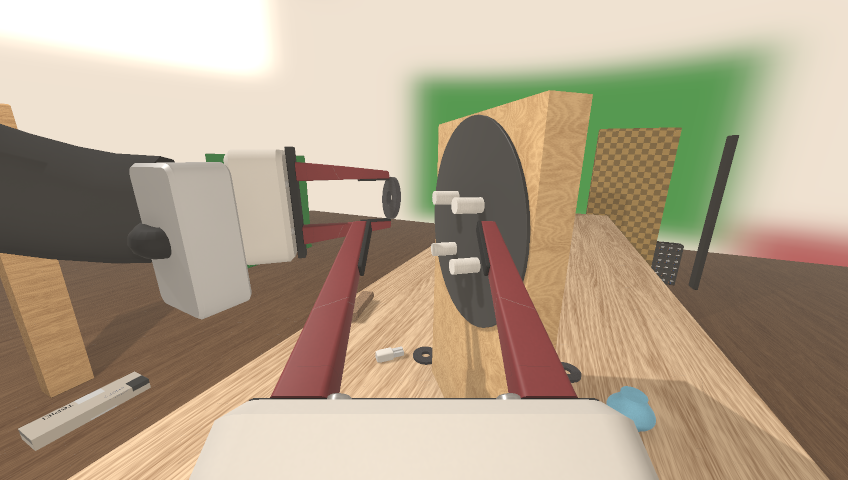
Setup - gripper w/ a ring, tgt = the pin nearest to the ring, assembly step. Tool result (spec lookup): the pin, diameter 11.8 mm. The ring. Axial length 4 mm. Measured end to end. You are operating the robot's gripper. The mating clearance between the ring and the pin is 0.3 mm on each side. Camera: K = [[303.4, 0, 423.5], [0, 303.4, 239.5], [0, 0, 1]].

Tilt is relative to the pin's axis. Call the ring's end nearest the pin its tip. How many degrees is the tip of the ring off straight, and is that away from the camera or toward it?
10°, away from the camera
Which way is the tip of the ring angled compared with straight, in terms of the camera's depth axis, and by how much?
Away from the camera, 10°
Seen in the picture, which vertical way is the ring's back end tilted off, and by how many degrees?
Up, 3°
